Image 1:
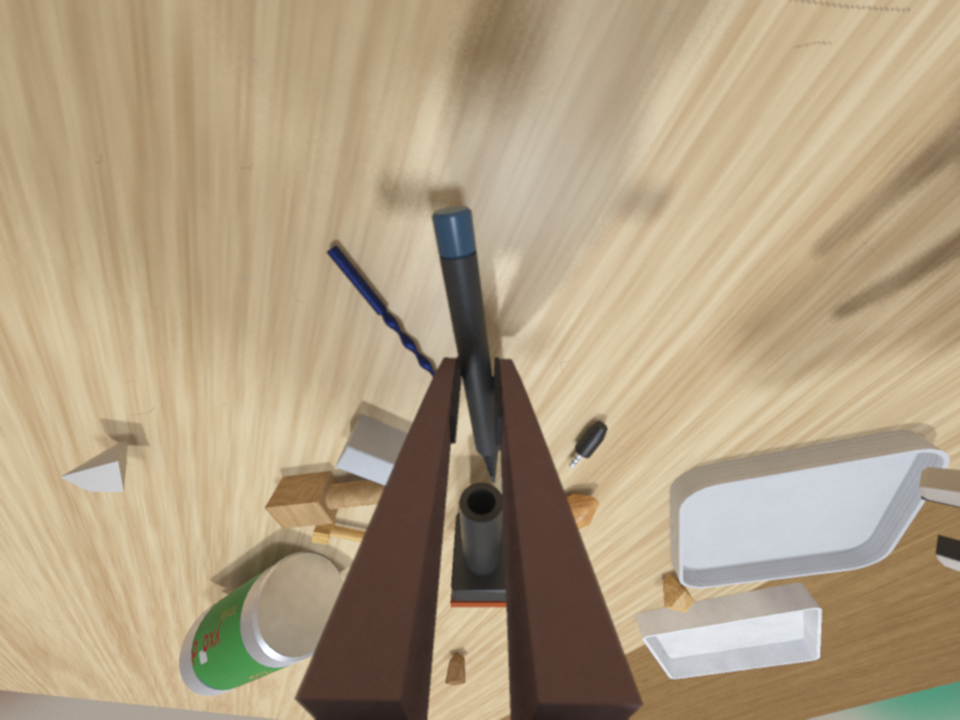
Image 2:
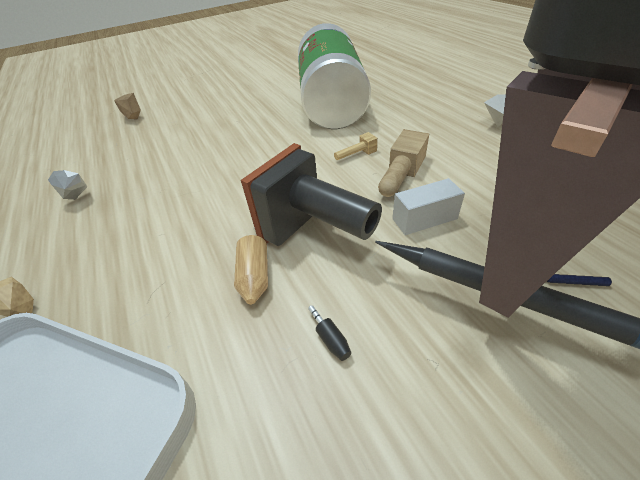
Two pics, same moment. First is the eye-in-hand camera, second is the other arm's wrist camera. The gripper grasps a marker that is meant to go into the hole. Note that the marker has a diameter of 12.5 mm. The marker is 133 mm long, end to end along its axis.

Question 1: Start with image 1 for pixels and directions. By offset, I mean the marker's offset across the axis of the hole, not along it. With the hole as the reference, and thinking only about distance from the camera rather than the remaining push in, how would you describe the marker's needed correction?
Closer to the camera
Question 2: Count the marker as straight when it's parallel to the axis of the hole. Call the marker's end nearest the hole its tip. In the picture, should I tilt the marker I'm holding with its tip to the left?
Yes
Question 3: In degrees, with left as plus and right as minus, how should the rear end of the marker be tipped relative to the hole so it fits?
-6.2°
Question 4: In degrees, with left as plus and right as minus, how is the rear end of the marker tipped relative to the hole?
+6.2°
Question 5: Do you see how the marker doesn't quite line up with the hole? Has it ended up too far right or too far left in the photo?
It's ended up too far right.
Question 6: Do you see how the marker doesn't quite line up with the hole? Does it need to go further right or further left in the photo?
It needs to go further left.
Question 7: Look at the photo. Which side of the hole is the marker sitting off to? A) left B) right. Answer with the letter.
B
